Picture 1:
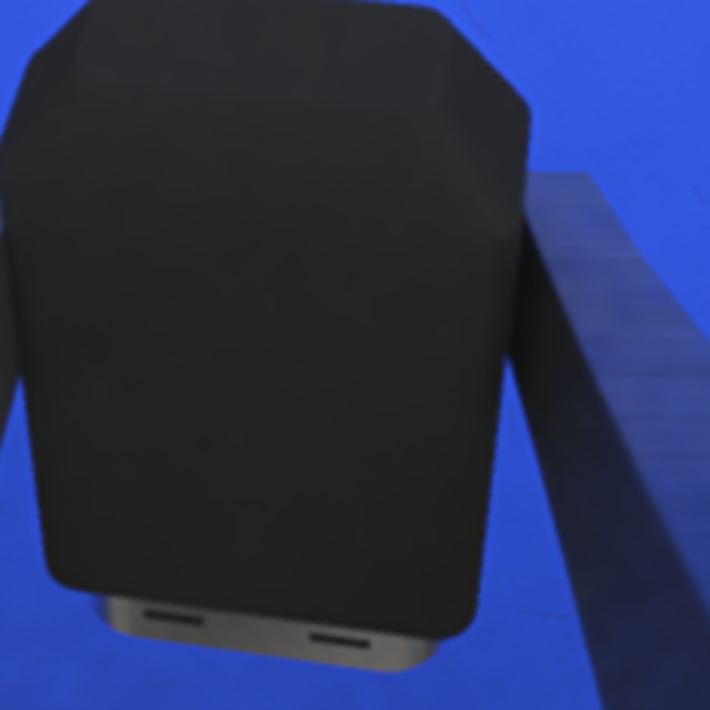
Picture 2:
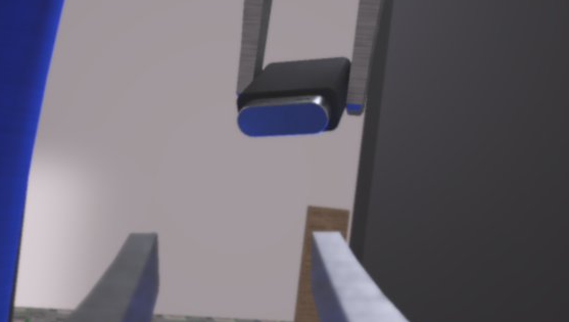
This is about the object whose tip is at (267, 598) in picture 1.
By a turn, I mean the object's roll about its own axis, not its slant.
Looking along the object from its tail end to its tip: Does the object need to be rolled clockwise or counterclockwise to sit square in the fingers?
Counterclockwise
